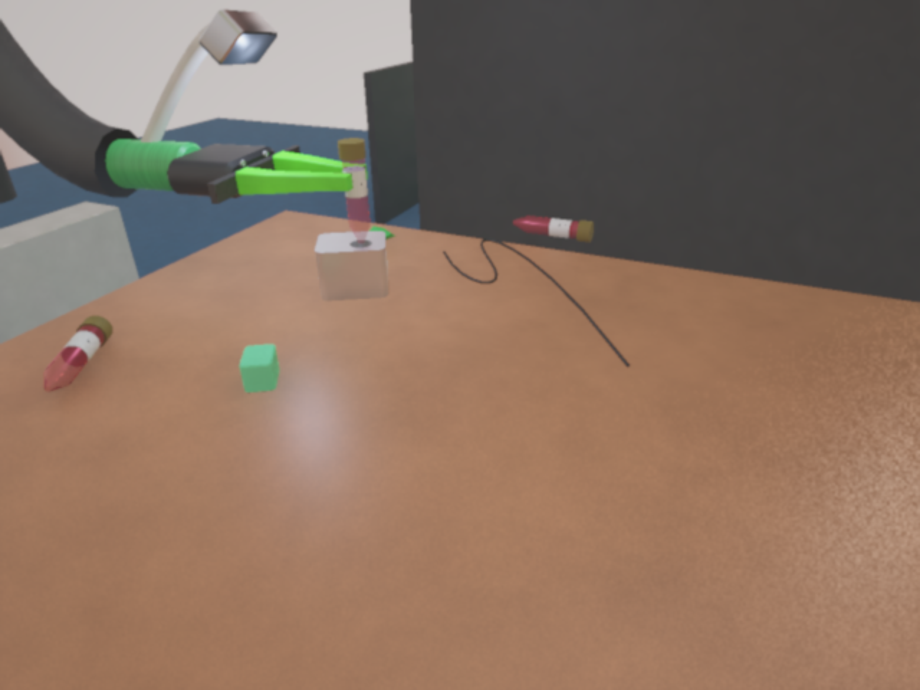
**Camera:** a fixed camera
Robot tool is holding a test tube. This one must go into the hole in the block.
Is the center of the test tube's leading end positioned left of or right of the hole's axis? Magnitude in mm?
Right, 0.6 mm
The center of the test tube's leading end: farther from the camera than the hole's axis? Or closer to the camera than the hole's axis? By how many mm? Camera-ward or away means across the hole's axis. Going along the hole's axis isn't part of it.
Hard to tell from this view: probably between 2.0 mm closer and 13.0 mm farther. I'd look again from closer, or from another side.
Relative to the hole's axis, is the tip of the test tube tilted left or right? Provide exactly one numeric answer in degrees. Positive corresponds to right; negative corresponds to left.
1
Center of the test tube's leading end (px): [361, 243]
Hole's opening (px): [360, 243]
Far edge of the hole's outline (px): [360, 239]
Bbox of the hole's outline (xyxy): [349, 239, 372, 247]
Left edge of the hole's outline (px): [349, 244]
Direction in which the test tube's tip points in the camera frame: [0.02, 0.87, 0.50]
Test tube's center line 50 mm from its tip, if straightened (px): [356, 183]
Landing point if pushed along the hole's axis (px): [361, 243]
